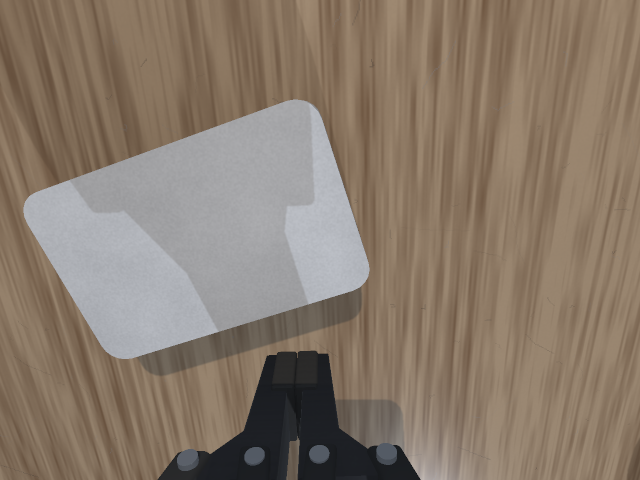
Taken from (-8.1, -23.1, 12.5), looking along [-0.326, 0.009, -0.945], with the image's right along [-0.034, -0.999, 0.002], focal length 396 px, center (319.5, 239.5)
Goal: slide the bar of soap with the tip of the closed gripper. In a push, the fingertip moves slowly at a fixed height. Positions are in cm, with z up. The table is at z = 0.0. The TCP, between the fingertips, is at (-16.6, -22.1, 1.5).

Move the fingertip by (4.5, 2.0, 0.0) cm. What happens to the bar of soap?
It slides along with almost no turn.

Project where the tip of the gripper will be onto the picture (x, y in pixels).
(222, 252)

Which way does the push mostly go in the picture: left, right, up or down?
up

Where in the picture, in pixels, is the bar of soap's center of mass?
(212, 230)

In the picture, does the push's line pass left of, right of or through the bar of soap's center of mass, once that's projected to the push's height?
Through it

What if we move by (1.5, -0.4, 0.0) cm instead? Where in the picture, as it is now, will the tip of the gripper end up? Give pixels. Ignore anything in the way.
(307, 336)
